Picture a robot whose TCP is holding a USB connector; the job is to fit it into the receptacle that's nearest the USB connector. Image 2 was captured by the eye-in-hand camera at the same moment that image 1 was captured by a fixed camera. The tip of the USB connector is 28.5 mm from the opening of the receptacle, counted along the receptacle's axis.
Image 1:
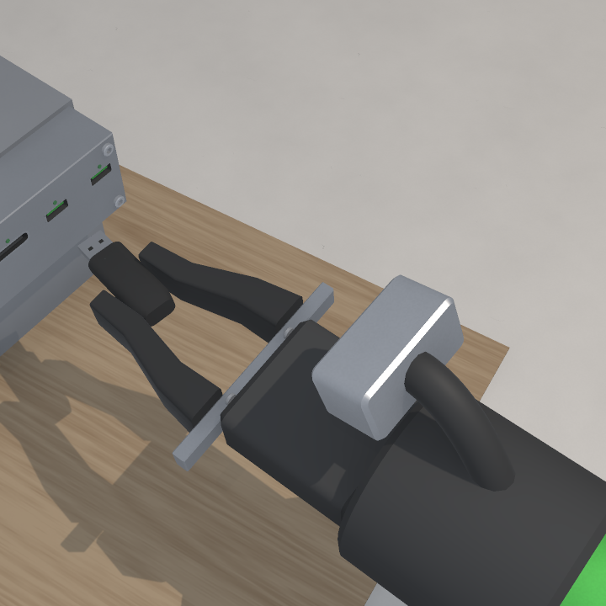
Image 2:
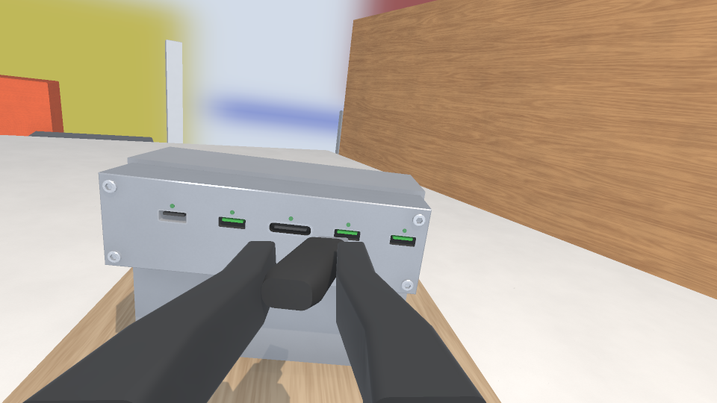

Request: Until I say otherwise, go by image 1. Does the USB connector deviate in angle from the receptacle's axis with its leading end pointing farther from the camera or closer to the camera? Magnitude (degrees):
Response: 10° farther
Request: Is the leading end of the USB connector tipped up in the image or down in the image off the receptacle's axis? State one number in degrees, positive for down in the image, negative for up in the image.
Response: -9
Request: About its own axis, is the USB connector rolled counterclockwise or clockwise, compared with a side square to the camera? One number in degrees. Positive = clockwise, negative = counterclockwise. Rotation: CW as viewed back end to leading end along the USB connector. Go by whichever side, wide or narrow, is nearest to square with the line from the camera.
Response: +12
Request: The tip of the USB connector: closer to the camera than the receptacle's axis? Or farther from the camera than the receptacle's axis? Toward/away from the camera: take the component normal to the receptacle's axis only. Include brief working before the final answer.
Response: Image 1: leading end at [90, 240], receptacle at [57, 210]
Image 2: leading end at [333, 242], receptacle at [347, 235]
Let g be the gap along the axis, d the offset away from image 1's camera, and s the offset downward in image 1
s ≈ 2.8 mm
In image 1 it looks 18.1 mm out along the axis: 0.82 g + 0.58 d = 18.1
In image 2 it looks 2.8 mm out along the axis: 0.35 g + 0.89 d + 0.29 s = 2.8
Solving: g = 28.4 mm, d = -8.9 mm
Answer: Closer
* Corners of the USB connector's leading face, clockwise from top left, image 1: [76, 245], [100, 229], [103, 236], [80, 252]
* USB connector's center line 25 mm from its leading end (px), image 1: [122, 274]
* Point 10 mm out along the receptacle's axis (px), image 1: [73, 221]
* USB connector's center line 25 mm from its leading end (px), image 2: [315, 261]
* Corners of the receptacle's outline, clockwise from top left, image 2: [334, 228], [360, 231], [359, 241], [333, 238]
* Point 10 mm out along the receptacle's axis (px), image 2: [347, 242]
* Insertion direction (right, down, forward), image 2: [-0.03, -0.28, 0.96]
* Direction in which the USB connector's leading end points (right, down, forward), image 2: [0.17, -0.17, 0.97]
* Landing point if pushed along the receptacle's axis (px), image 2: [335, 219]
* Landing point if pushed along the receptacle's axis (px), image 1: [42, 208]
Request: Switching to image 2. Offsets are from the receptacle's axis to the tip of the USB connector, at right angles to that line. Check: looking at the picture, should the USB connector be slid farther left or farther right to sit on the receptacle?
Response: Farther right
